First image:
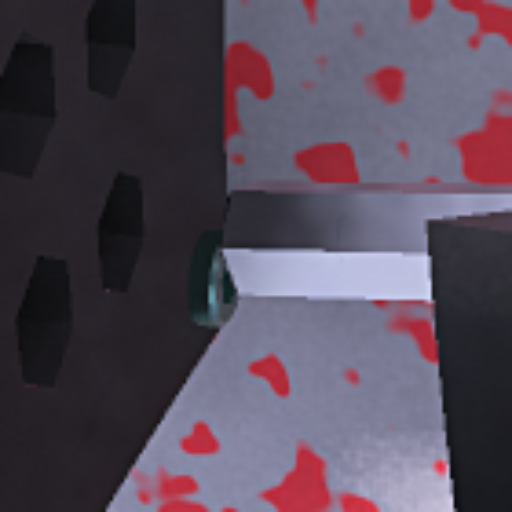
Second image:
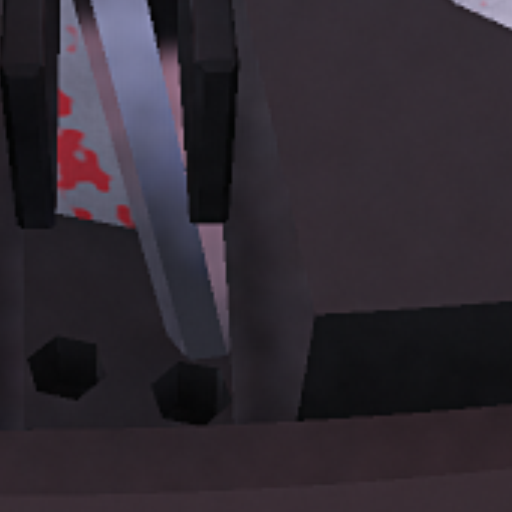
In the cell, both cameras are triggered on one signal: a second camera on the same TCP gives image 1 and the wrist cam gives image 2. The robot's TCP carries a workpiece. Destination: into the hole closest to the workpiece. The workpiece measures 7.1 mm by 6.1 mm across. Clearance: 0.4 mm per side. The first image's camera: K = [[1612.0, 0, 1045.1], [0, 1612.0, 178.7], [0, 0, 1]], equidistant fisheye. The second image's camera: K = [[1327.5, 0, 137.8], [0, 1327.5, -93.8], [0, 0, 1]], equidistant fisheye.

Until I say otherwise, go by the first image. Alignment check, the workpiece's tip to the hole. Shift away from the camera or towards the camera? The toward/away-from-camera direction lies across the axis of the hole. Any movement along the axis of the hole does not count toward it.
towards
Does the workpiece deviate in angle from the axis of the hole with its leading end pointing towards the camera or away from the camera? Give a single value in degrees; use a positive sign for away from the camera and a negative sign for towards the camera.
9
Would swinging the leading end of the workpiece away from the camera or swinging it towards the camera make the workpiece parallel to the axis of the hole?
towards
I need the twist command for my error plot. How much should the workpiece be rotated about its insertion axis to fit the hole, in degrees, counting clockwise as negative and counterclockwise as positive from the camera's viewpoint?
-16°
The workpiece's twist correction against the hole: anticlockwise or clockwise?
The twist correction is clockwise.
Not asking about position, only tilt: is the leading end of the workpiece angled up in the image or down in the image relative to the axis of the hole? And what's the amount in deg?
down, 5 deg
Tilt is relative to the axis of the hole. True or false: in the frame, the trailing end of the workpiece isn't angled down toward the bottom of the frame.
True
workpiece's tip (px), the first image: (241, 237)
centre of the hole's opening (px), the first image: (121, 232)
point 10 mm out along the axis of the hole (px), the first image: (277, 253)
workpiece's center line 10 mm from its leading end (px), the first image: (394, 240)
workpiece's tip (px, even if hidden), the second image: (206, 332)
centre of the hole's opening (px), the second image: (191, 393)
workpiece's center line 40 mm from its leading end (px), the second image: (131, 25)
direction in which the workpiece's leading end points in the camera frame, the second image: [0.17, 0.76, 0.62]
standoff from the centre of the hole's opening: 7 mm
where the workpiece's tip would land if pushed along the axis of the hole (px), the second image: (203, 373)
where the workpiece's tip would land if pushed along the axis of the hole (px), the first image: (137, 223)
